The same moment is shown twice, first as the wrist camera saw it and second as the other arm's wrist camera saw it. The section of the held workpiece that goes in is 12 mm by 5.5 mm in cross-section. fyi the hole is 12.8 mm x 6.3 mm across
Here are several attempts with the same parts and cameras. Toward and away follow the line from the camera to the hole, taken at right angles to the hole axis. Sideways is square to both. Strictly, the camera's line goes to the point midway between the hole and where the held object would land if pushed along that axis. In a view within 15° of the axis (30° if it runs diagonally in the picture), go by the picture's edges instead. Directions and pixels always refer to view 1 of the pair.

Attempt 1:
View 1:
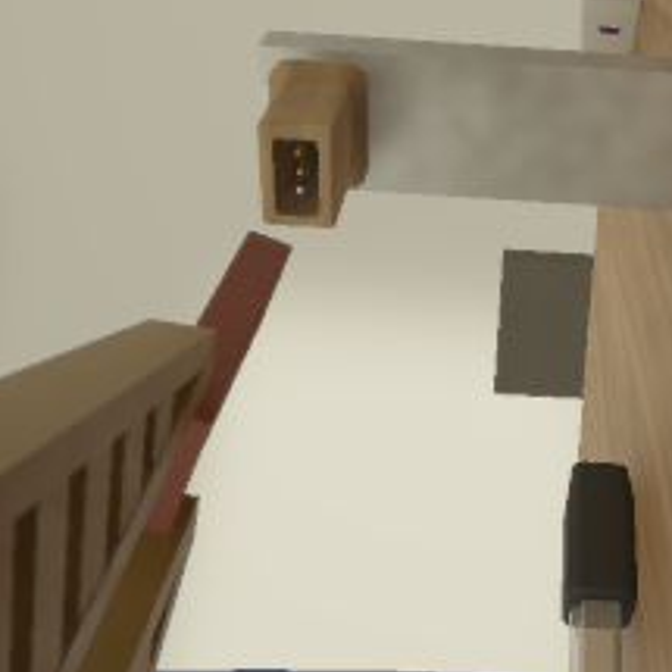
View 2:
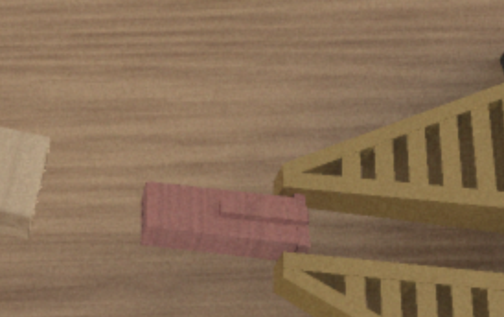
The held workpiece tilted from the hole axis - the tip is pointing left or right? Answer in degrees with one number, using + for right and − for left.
2
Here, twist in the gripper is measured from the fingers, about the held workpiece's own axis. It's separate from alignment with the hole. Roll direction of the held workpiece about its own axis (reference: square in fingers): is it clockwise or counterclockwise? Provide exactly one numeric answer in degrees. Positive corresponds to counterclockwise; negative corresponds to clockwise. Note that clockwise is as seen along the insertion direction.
-13
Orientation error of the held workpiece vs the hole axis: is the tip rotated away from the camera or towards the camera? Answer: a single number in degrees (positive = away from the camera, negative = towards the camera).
6
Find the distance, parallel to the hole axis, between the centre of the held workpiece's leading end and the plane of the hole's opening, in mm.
19.9 mm

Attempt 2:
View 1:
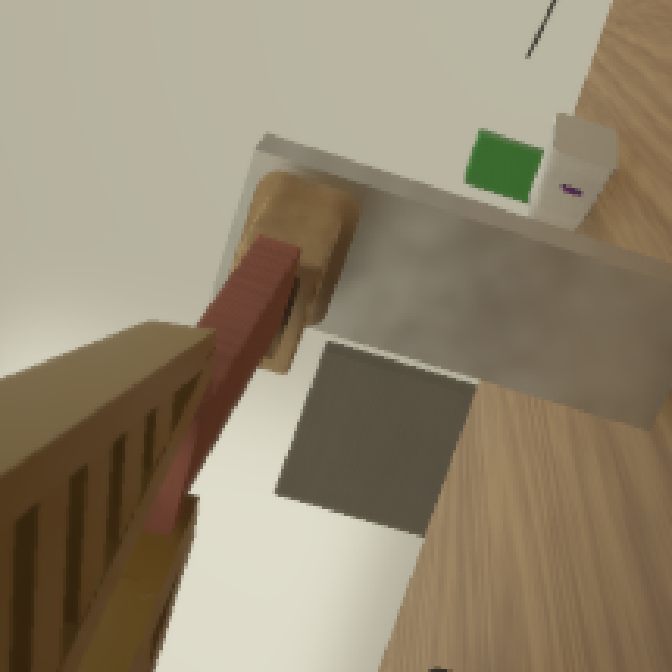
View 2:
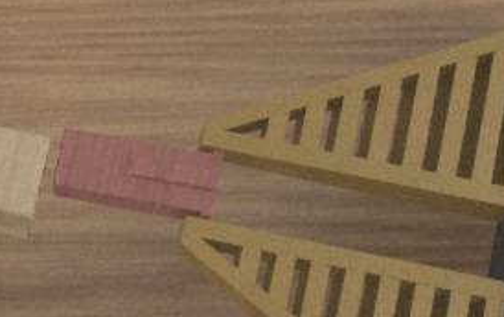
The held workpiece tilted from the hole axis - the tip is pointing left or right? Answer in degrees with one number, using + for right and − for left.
4
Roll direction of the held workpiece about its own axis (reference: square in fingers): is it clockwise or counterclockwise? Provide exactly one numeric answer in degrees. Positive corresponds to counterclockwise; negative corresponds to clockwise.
-7
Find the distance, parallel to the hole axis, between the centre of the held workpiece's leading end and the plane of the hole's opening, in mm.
2.3 mm
